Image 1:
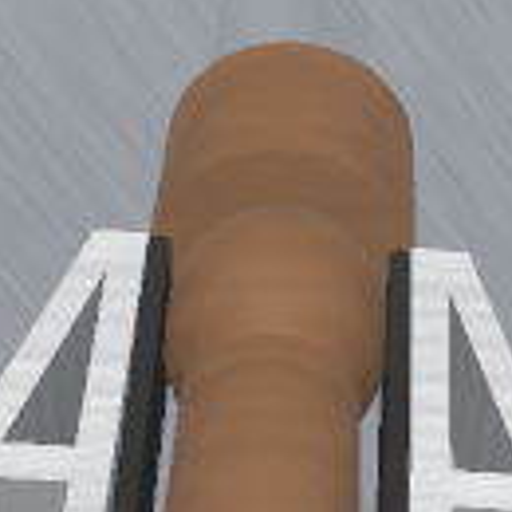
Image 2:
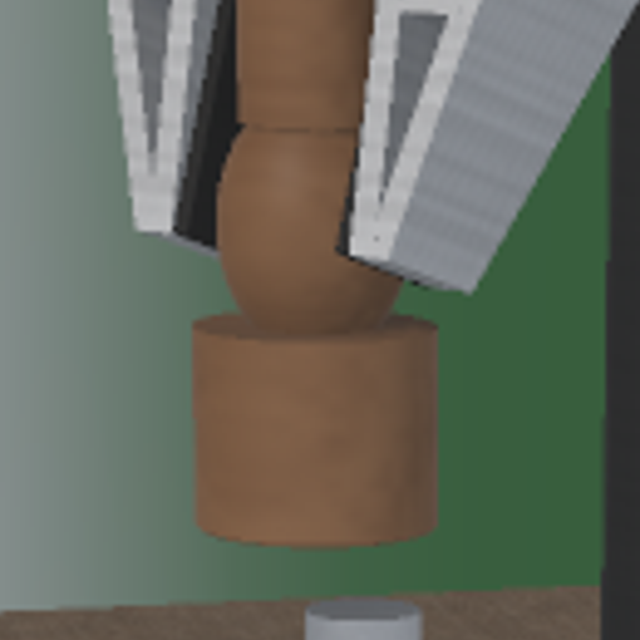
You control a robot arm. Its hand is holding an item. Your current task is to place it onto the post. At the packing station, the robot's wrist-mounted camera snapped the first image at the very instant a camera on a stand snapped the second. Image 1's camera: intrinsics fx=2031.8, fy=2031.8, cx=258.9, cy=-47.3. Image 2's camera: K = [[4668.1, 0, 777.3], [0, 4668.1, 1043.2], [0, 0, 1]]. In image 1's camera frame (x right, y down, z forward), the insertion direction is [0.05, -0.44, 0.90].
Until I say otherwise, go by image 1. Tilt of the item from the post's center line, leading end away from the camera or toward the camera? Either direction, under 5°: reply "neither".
neither
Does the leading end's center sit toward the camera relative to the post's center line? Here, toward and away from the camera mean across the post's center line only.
yes
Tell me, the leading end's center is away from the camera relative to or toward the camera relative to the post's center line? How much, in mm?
2.4 mm toward
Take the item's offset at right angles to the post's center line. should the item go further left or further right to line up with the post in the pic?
further left
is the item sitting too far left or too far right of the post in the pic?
too far right
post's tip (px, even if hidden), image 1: (259, 128)
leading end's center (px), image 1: (290, 147)
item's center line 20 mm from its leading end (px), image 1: (277, 307)
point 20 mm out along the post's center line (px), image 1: (244, 277)
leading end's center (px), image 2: (316, 526)
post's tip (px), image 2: (362, 609)
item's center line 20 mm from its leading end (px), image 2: (314, 260)
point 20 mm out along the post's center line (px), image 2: (361, 347)
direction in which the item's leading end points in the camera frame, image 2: [-0.02, 0.96, 0.29]
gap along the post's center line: 6.4 mm
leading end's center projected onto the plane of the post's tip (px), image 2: (317, 610)
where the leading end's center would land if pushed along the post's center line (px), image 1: (293, 104)
